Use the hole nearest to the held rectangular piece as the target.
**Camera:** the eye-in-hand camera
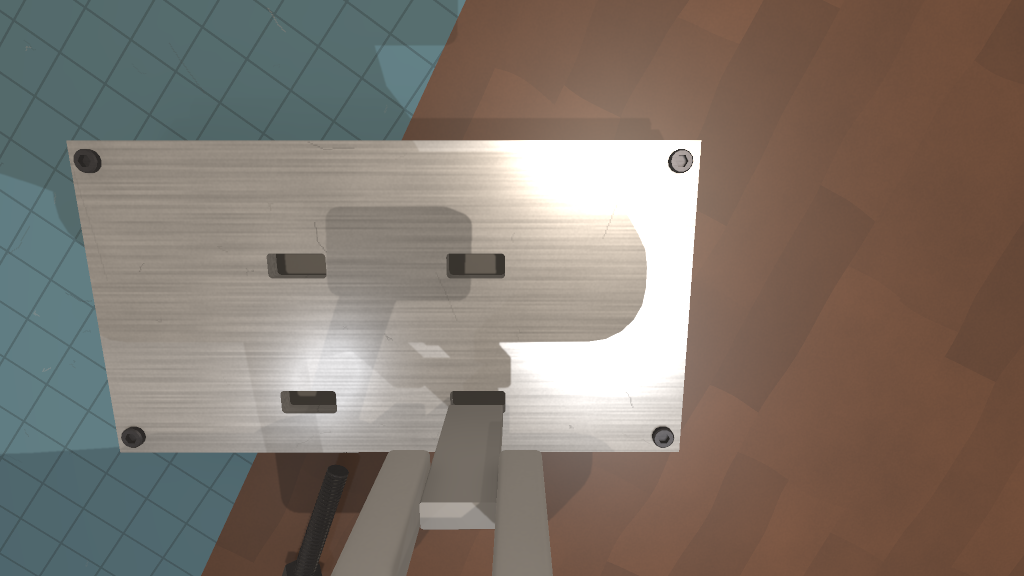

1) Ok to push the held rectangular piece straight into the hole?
Yes. It's lined up and straight, so slide it straight in.
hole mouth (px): x=477, y=402
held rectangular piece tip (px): x=475, y=414
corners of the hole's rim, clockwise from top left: x=449, y=390, x=505, y=390, x=505, y=413, x=450, y=413
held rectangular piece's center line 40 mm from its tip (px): x=461, y=496
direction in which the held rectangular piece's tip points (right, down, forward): [0.00, -0.21, 0.98]
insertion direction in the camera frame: [0.00, -0.21, 0.98]
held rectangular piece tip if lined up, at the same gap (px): x=475, y=414
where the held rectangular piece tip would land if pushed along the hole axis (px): x=477, y=402
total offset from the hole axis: 0 mm
